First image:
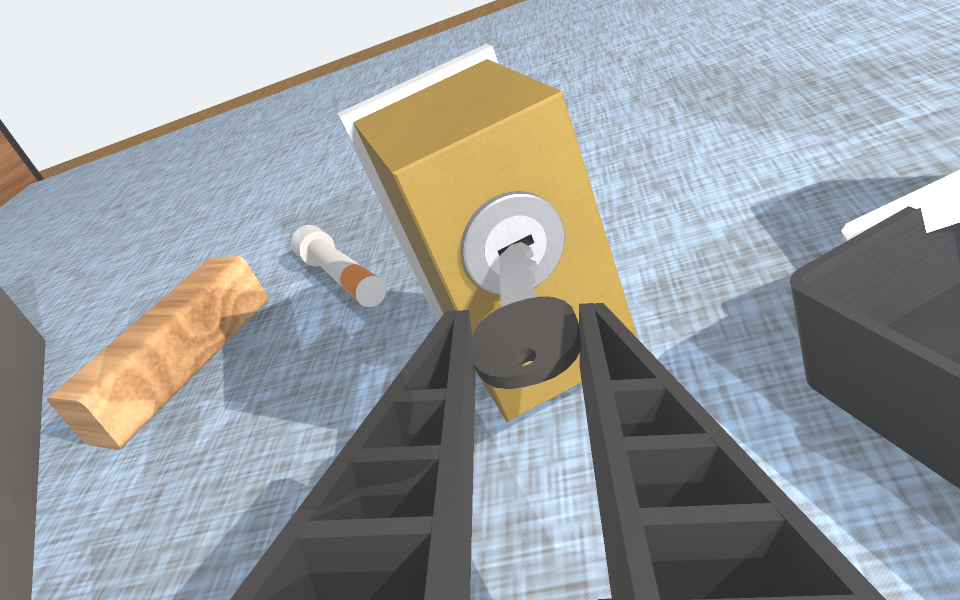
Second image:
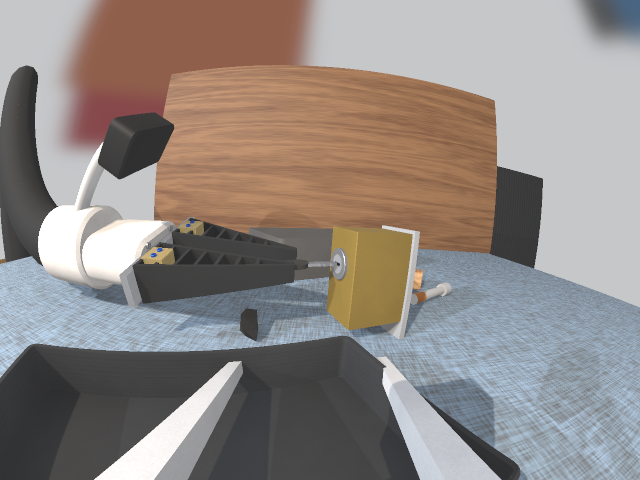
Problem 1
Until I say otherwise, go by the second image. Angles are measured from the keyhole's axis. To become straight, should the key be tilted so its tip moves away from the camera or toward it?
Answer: It should be tilted so its tip moves away from the camera.
